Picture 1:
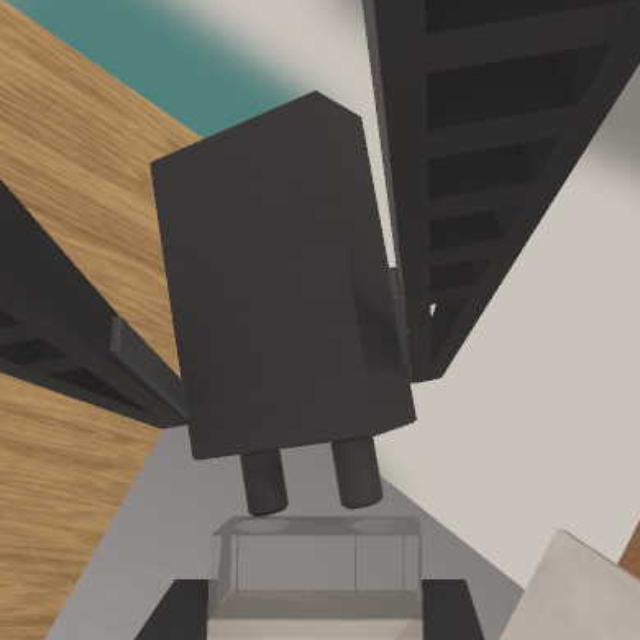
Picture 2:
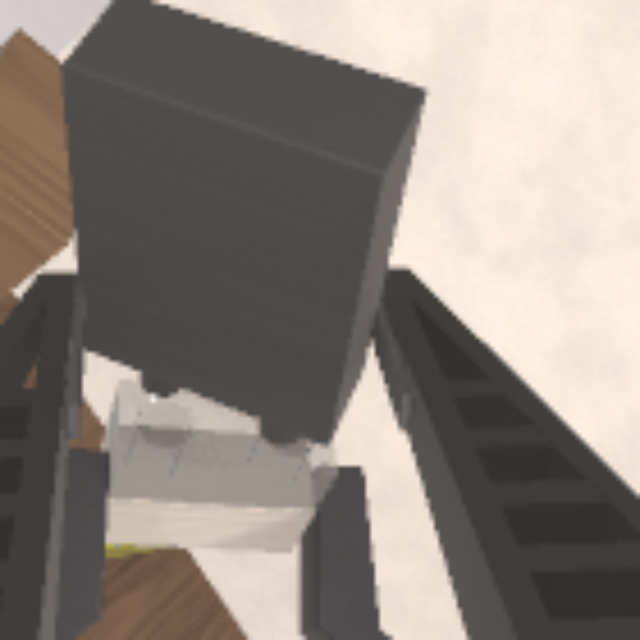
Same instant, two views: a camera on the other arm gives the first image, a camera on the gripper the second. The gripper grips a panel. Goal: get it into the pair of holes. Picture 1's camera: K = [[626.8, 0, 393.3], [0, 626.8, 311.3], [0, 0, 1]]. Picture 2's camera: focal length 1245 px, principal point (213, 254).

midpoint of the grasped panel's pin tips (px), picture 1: (314, 508)
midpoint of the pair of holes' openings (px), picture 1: (320, 525)
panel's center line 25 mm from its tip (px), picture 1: (287, 347)
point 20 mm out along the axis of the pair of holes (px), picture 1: (322, 389)
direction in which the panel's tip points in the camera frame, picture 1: [0.18, 0.98, -0.10]
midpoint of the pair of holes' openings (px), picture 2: (228, 426)
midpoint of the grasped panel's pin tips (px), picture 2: (221, 403)
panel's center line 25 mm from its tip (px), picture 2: (229, 289)
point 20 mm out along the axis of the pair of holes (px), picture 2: (264, 341)
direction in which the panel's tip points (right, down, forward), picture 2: [-0.03, 0.63, 0.78]
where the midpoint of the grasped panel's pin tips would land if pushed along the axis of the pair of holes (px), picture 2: (218, 410)
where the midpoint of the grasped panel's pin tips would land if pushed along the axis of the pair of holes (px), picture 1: (314, 521)
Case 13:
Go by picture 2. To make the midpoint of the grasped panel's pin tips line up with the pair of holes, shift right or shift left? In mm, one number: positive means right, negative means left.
2
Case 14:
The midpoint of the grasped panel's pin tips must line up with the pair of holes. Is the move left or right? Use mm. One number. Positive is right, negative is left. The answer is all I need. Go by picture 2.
2
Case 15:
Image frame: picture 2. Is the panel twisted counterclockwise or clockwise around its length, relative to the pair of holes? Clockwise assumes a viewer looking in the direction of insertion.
clockwise
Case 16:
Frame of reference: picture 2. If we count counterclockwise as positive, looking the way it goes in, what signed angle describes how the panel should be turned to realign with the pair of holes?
27°
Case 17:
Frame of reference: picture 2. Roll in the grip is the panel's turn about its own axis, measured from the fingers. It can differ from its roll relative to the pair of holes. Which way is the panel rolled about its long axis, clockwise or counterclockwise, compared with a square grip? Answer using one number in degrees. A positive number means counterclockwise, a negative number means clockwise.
-27
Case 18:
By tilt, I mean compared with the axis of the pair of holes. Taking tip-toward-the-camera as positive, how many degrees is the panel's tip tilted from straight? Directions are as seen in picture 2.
-4 degrees
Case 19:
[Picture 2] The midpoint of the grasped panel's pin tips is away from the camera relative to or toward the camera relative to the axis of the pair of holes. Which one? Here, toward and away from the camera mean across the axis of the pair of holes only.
away
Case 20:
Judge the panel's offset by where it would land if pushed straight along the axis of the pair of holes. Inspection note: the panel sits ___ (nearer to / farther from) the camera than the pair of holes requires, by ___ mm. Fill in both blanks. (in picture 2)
Farther from, 2 mm
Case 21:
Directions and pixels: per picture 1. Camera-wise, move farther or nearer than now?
Nearer
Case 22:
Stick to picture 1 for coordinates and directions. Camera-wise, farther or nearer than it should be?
Farther
